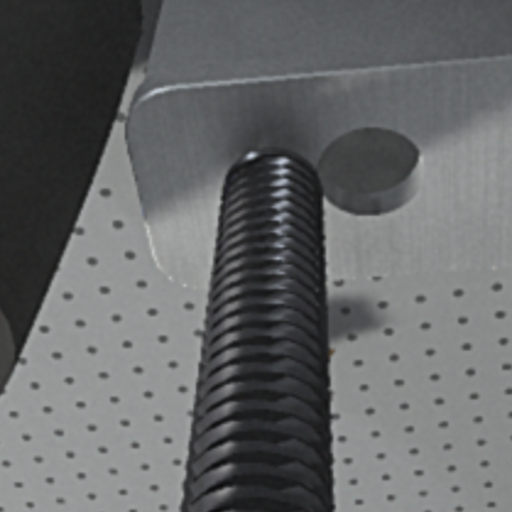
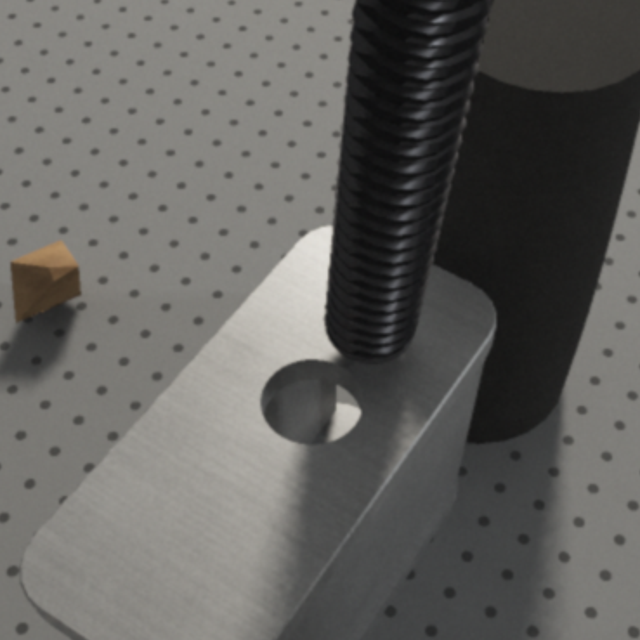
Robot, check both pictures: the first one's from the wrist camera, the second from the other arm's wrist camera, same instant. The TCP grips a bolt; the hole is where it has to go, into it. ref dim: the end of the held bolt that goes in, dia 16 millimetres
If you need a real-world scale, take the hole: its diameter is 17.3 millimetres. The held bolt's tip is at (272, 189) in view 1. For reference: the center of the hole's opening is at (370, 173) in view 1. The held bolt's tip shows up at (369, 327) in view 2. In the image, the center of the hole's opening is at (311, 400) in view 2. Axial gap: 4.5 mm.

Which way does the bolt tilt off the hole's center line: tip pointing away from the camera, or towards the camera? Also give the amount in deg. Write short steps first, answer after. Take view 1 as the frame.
If it were straight, the bolt would be seen about 36° from end-on
It's seen about 32° from end-on
Its back end leans 36 - 32 = 4° towards the camera, so its tip points away from the camera
Answer: away, 4°
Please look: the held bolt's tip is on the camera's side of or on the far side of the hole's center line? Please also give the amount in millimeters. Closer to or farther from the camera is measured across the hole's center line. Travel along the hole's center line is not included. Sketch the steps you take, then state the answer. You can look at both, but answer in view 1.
View 1: tip at (272, 189), hole at (370, 173)
View 2: tip at (369, 327), hole at (311, 400)
Let g be the gap along the axis, d the offset away from view 1's camera, and s the offset to the right in view 1
s ≈ -15.4 mm
In view 1 it looks 0.8 mm out along the axis: 0.58 g + 0.81 d + 0.07 s = 0.8
In view 2 it looks 10.3 mm across the axis (right is positive): -0.78 d - 0.63 s = 10.3
Solving: g = 4.3 mm, d = -0.8 mm
Answer: camera's side, 0.8 mm
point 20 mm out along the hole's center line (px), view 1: (379, 253)
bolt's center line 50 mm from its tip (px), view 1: (262, 423)
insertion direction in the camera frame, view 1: [-0.01, -0.57, 0.82]
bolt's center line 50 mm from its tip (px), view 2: (407, 94)
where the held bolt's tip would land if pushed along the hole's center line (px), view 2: (368, 343)
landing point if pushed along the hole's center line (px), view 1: (273, 172)
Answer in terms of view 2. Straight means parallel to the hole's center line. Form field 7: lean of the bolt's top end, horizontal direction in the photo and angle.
Right, 4°
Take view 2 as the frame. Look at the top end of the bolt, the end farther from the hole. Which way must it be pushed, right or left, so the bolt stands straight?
Left
